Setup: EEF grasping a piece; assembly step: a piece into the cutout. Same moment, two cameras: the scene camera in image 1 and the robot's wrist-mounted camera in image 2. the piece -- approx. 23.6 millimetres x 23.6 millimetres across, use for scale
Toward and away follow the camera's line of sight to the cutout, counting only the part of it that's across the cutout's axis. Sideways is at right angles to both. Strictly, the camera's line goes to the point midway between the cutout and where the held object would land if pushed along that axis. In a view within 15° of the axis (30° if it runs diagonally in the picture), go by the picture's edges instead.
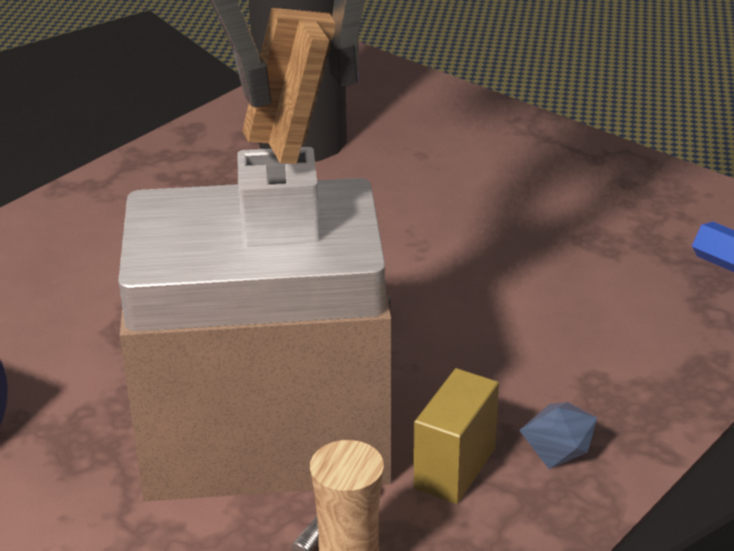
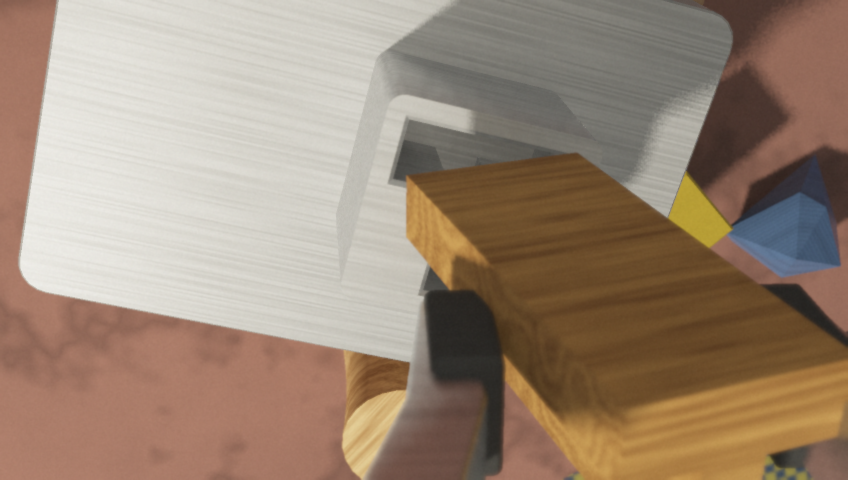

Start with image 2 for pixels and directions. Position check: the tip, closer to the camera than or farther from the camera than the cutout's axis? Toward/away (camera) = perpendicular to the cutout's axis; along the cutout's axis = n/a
Farther
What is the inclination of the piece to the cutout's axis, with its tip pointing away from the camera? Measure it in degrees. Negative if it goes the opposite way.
-8.9
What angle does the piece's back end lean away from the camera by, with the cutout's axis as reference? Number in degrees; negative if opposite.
8.9
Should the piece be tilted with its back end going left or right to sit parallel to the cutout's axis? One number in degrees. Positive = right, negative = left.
-12.6
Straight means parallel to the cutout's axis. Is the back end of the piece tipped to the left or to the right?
right
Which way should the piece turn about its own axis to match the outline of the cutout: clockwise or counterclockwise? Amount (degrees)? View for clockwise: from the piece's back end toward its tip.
Clockwise, 15.5 degrees
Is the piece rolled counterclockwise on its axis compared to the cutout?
Yes
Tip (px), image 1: [279, 147]
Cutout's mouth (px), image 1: [276, 167]
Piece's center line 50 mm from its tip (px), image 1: [308, 31]
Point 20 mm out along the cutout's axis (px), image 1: [274, 122]
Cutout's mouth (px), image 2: [470, 220]
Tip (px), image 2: [490, 247]
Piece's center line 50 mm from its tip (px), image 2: [711, 473]
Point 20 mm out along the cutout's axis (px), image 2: [493, 280]
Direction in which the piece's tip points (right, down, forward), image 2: [-0.36, -0.41, 0.84]
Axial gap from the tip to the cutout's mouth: 9 mm
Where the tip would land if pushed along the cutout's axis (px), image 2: [480, 222]
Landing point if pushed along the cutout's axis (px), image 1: [280, 167]
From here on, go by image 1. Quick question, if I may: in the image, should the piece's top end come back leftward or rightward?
It should come back 15.3° leftward.
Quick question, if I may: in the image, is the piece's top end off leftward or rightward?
It is off 15.3° rightward.
